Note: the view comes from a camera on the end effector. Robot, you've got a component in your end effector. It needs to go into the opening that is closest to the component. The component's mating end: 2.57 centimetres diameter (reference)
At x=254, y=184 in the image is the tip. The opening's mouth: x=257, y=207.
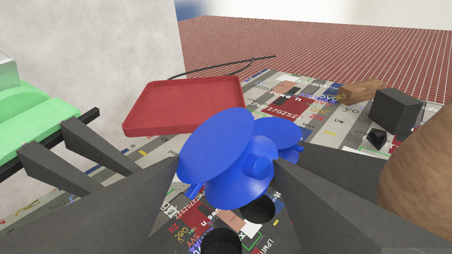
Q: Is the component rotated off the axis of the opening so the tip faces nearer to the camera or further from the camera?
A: further
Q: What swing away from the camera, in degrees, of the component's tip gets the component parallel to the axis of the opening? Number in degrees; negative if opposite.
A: -9
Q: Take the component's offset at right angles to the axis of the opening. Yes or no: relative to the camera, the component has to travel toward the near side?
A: No
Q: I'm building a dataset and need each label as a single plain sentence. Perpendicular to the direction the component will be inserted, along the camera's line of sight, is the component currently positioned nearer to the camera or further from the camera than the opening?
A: It is positioned nearer to the camera.
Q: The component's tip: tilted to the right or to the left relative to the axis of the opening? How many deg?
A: 34° right
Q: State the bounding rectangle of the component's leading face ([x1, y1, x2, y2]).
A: [239, 170, 269, 200]
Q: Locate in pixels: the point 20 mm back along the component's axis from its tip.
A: x=238, y=168
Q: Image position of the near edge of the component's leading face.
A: x=253, y=200
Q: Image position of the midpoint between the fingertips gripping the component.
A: x=224, y=158
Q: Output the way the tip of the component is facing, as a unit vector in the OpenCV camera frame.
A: [0.57, 0.65, 0.50]
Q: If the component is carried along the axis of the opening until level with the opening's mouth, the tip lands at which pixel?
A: x=250, y=211
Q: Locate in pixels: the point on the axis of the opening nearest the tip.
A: x=260, y=180
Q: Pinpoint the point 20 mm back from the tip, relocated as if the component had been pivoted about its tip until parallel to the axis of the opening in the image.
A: x=256, y=165
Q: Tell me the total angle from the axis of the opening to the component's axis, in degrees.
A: 35
